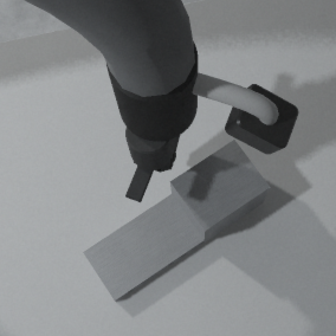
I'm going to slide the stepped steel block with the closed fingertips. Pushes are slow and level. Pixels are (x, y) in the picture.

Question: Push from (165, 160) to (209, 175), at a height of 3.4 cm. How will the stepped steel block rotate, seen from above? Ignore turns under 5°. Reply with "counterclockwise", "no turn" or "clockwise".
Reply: clockwise
